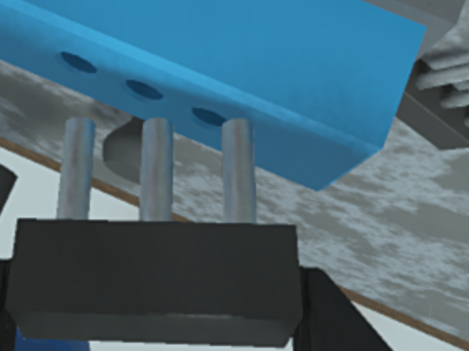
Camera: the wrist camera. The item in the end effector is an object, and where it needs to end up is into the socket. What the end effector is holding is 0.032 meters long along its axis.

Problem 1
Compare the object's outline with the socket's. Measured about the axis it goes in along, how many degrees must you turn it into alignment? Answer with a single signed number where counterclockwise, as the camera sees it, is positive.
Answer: -9 degrees
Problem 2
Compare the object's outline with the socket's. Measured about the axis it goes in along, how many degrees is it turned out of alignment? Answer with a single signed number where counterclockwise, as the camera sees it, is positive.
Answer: +9 degrees
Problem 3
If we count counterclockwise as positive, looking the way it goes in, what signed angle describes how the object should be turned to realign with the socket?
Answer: -9°
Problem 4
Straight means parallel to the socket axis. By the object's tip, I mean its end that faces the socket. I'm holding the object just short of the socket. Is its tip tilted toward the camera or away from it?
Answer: Away from the camera.
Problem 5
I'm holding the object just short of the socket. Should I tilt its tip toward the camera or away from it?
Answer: Toward the camera.
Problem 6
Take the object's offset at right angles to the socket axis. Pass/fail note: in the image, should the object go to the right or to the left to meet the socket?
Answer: To the left
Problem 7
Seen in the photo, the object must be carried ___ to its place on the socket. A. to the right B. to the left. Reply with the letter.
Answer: B
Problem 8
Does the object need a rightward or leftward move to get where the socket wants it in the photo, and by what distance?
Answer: Leftward, 4.4 mm
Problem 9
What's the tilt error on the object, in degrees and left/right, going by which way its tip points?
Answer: 18° left
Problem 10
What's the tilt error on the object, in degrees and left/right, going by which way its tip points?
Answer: 18° left
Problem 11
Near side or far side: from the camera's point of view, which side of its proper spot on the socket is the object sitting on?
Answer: Near side
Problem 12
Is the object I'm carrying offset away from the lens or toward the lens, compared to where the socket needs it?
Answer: It's offset toward the lens.
